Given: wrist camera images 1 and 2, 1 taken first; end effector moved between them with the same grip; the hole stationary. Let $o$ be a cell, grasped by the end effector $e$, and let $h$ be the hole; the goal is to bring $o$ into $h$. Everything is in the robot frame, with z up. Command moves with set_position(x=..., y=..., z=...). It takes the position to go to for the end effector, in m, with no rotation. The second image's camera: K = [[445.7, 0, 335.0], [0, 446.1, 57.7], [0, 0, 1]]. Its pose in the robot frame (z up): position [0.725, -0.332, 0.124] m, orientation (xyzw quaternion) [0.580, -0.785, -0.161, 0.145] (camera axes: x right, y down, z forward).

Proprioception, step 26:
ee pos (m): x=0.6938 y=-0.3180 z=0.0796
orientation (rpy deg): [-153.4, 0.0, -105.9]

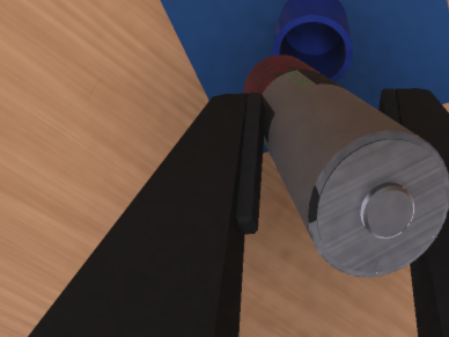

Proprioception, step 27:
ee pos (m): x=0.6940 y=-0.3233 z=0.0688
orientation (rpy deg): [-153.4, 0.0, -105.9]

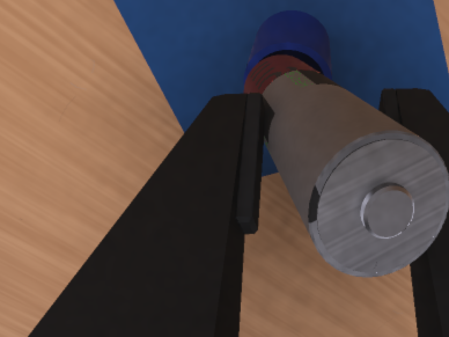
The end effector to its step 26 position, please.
set_position(x=0.6938, y=-0.3180, z=0.0796)
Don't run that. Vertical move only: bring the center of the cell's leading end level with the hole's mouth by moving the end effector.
set_position(x=0.6940, y=-0.3233, z=0.0653)
